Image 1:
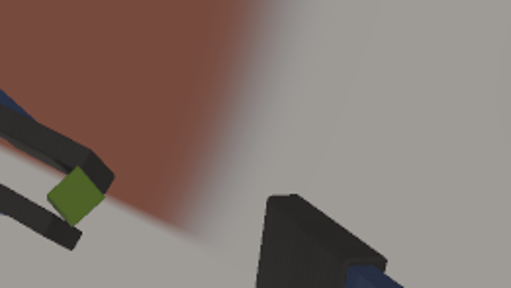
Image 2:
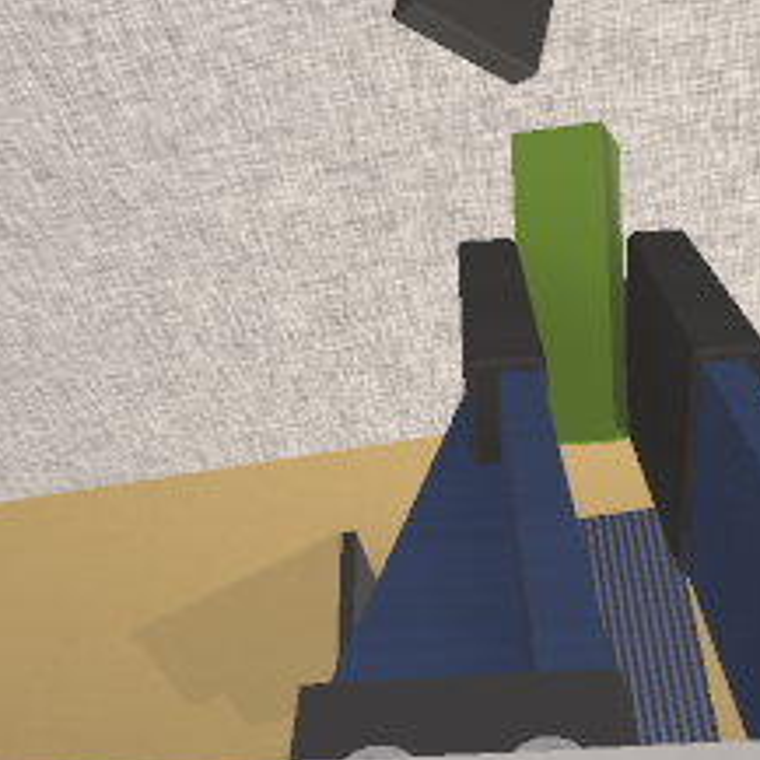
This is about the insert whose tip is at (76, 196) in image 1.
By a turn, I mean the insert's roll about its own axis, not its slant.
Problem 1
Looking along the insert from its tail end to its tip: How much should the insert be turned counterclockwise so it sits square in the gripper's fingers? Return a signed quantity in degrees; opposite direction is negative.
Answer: -18.5
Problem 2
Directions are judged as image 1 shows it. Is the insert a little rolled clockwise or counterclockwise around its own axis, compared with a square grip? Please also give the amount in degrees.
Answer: 18.5 deg clockwise
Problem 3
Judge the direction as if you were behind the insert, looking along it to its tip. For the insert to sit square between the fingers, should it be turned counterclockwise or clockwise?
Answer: Clockwise
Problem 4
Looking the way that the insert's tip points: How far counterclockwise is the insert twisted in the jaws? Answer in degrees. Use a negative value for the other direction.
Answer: 18.5
